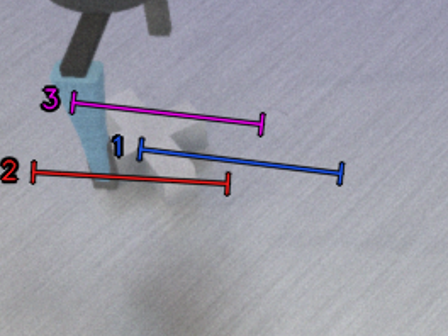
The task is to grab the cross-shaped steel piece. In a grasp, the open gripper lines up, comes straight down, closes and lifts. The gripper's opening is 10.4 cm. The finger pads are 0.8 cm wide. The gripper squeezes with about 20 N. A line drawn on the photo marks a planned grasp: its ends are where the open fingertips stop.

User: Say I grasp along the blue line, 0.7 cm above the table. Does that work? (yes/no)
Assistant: no
